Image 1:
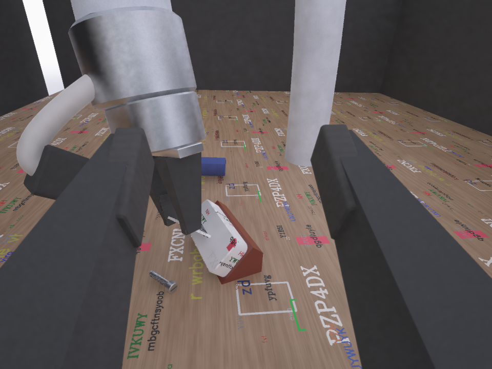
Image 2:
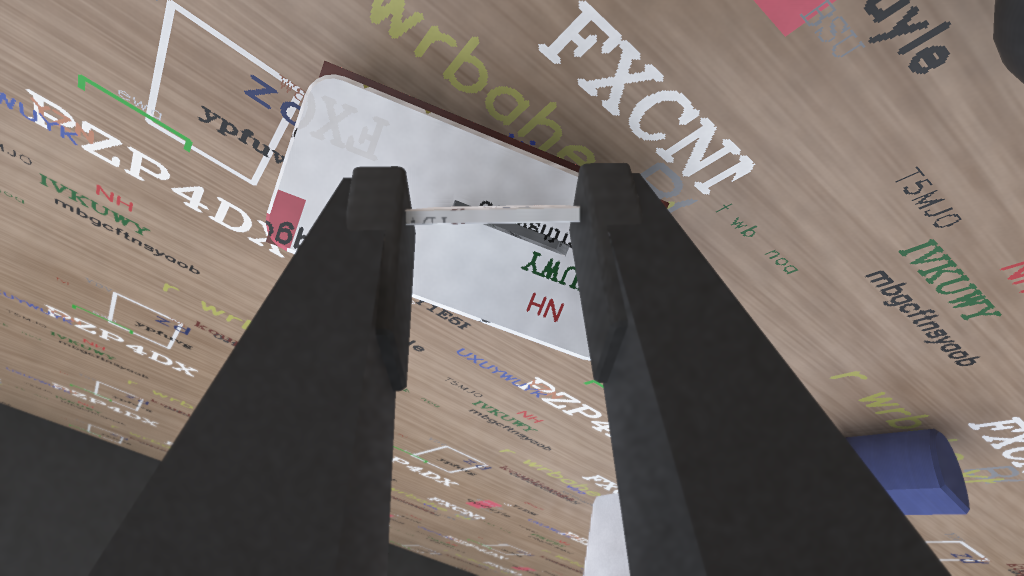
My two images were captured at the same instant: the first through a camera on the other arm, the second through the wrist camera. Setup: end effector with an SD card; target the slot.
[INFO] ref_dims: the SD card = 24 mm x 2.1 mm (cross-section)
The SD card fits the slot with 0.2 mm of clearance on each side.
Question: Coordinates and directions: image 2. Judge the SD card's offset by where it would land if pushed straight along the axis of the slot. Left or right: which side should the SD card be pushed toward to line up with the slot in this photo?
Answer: right

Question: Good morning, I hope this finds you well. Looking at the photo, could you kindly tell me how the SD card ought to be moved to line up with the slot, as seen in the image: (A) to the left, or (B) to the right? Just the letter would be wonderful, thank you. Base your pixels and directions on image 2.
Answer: B

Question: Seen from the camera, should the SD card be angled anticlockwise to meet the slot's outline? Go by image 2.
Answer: No

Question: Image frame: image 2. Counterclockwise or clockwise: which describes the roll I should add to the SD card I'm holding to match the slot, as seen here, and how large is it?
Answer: Clockwise, 22°.

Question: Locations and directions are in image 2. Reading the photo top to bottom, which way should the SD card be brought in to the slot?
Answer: Toward the bottom

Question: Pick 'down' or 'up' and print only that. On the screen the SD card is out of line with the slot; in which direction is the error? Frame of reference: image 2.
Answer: up

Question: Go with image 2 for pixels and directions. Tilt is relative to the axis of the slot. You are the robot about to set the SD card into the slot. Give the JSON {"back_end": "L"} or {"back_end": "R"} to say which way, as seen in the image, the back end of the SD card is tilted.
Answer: {"back_end": "L"}

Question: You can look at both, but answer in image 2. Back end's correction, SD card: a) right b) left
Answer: a
